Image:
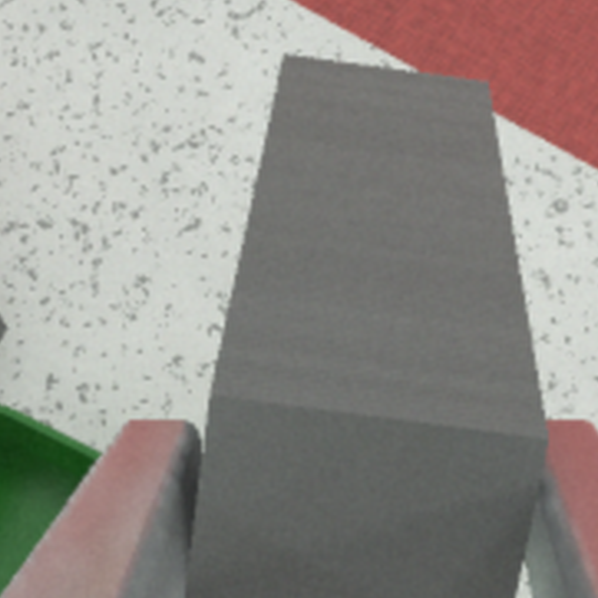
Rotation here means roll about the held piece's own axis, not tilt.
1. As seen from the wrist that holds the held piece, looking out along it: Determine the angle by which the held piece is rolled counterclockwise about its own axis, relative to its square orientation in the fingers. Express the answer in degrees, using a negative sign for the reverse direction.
-8
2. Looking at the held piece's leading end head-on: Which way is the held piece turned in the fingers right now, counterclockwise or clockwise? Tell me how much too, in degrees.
Counterclockwise, 8°
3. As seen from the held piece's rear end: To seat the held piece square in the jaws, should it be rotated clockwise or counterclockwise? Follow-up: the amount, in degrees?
Counterclockwise, 8°
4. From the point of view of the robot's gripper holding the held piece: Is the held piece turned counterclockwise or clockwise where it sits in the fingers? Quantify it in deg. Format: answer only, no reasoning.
Clockwise, 8°
